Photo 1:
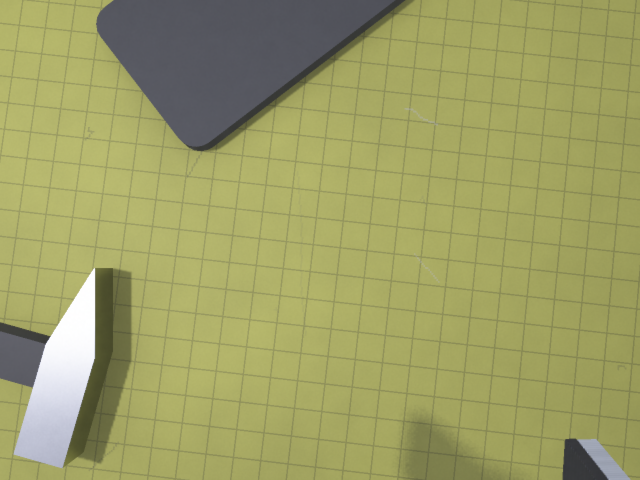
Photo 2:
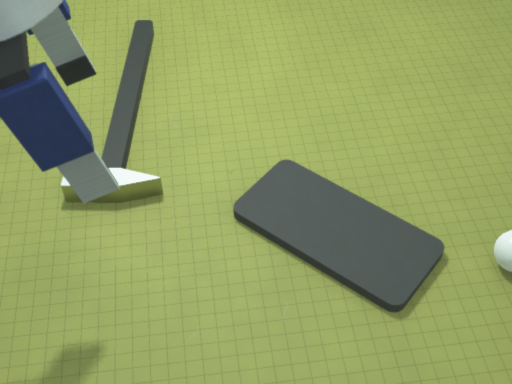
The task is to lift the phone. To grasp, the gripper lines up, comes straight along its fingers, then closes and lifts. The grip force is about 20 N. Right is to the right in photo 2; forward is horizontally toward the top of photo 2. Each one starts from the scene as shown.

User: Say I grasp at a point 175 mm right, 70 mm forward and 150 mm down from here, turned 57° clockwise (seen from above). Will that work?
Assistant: No

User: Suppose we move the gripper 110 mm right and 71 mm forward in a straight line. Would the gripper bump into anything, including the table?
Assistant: No.

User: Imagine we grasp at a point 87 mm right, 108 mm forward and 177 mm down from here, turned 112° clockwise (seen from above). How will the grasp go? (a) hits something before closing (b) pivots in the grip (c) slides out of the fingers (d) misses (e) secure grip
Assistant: a

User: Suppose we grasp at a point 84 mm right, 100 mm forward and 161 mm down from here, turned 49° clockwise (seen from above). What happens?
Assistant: A finger hits the table on the way in.

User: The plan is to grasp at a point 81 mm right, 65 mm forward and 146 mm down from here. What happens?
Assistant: It slips out as the fingers close.

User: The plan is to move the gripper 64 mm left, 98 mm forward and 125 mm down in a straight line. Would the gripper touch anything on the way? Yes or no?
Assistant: No

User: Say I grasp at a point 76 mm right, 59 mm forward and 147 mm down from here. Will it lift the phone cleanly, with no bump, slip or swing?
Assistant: No

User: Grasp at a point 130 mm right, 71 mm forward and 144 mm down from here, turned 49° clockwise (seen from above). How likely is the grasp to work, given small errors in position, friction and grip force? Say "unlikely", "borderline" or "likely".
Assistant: likely

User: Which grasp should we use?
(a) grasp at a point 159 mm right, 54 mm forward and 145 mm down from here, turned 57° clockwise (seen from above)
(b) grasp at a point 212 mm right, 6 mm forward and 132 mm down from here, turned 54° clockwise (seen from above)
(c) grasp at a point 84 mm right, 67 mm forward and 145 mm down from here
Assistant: (a)
